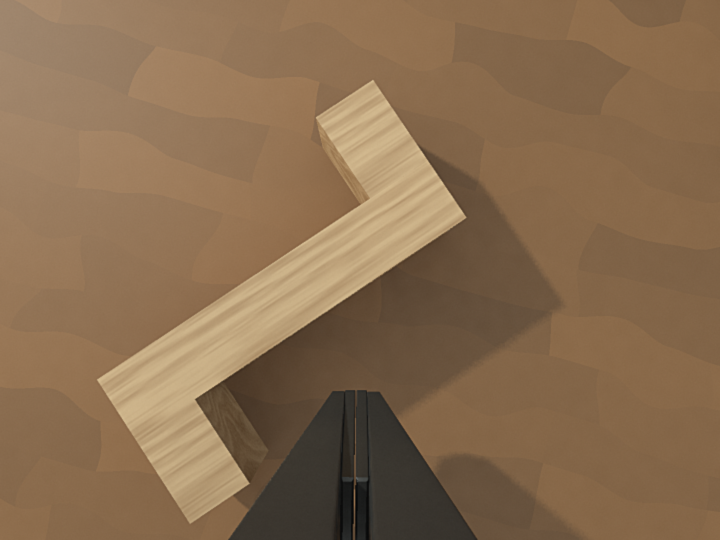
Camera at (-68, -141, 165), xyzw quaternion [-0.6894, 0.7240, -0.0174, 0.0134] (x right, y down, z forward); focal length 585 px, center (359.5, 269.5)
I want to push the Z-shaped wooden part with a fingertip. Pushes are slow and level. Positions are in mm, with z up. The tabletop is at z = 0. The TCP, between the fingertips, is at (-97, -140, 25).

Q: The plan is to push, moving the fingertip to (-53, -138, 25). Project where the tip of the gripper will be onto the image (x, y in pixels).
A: (342, 231)

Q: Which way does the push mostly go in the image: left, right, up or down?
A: up

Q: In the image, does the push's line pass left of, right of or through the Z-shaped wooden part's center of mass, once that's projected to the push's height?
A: Right of it

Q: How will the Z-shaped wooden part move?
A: It slides, and turns counterclockwise by about 20° (seen from above).

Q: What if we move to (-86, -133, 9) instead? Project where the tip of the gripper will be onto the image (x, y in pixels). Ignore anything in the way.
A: (328, 362)

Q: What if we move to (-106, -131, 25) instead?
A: (318, 454)

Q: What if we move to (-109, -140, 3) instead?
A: (357, 446)
